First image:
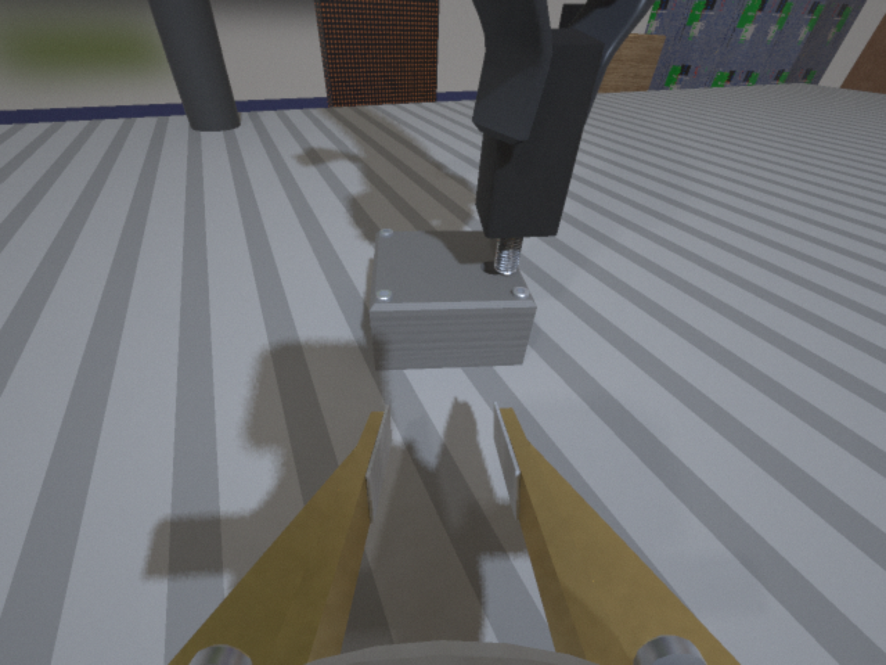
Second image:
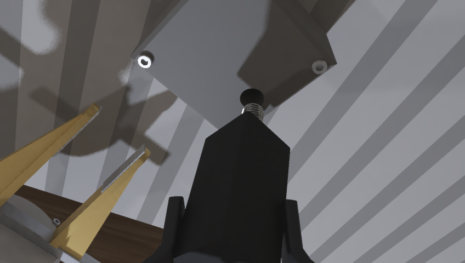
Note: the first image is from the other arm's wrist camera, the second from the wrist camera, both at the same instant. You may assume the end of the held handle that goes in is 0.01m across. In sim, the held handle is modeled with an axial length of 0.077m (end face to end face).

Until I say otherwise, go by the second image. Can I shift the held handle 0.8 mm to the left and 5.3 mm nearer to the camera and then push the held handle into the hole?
No. Swing the held handle's rear end 5.5° to the right and 2.8° nearer to the camera, pivoting on its tip. Then make that move, and push it straight in.
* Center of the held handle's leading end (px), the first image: (505,267)
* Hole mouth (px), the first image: (493,267)
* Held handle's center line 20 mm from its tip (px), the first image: (513,224)
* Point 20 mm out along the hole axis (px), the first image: (499,223)
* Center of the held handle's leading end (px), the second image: (253,111)
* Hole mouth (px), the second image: (252,98)
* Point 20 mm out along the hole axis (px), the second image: (251,125)
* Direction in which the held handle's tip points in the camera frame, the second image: [0.17, -0.65, 0.74]
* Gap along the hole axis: 2.0 mm
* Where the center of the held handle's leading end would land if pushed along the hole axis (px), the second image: (253,108)
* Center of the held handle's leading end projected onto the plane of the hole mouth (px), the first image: (504,271)
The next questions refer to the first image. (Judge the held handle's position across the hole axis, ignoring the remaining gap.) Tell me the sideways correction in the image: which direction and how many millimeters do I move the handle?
Left, 5.1 mm
